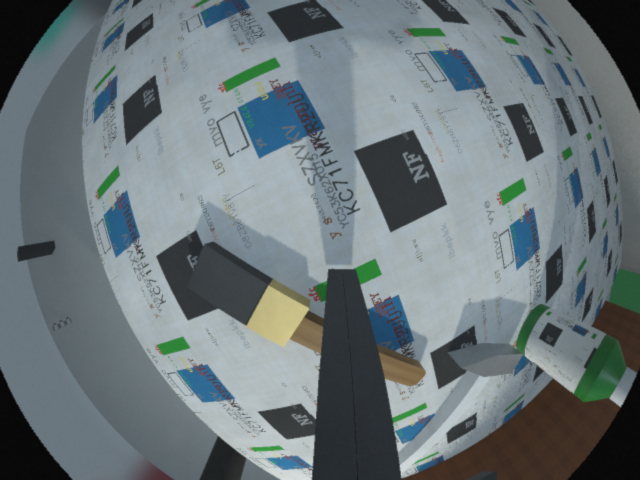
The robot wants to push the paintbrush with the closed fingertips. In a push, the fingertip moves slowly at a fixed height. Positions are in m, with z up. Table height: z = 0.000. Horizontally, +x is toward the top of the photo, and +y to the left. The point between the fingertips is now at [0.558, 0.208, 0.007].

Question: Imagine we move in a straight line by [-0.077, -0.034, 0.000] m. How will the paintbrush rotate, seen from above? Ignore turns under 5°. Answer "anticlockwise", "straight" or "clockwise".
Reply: clockwise
